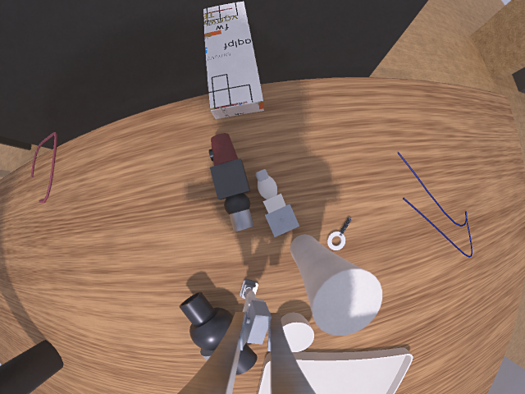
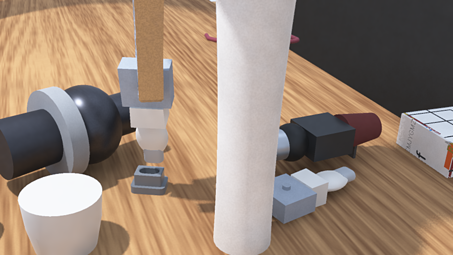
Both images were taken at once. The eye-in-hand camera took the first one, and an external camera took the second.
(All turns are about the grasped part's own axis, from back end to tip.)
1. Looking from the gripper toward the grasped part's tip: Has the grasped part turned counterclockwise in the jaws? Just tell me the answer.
No
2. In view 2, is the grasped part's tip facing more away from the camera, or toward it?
Away
